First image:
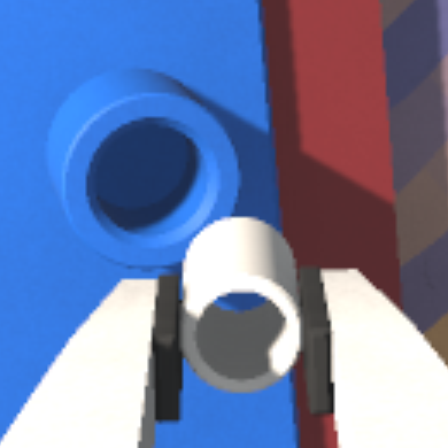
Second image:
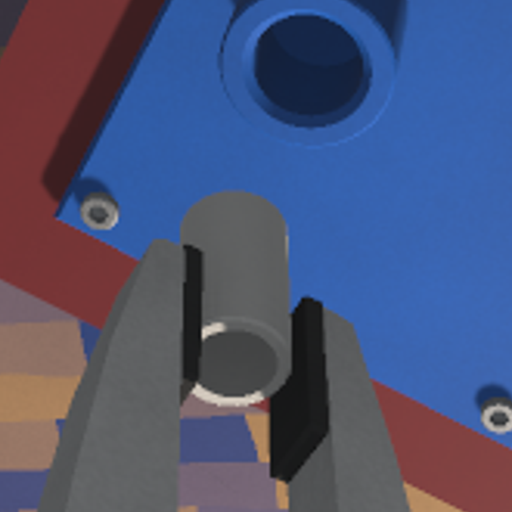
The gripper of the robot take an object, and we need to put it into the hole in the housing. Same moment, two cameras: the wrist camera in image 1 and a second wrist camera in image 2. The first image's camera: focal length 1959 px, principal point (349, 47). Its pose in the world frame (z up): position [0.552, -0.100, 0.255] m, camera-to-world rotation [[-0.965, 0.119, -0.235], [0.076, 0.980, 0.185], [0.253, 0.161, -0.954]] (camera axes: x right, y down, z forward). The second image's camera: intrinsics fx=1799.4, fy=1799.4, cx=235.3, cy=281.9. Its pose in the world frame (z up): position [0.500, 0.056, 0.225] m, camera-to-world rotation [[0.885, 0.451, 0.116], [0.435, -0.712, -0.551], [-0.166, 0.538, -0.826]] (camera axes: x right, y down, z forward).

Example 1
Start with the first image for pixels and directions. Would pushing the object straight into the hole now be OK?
No. Swing the object's tail end 11° right, pivoting on its leading end. Shift the object 2.3 mm left. Then push it straight in.
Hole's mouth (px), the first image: (153, 182)
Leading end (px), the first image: (239, 270)
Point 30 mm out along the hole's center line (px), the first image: (197, 247)
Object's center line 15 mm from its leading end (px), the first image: (241, 317)
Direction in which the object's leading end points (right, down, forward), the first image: [-0.07, -0.17, 0.98]
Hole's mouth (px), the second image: (306, 69)
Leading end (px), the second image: (233, 234)
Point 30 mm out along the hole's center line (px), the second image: (269, 192)
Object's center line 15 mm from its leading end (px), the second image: (233, 327)
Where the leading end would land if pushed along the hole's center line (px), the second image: (289, 61)
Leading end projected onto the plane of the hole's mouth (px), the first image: (171, 179)
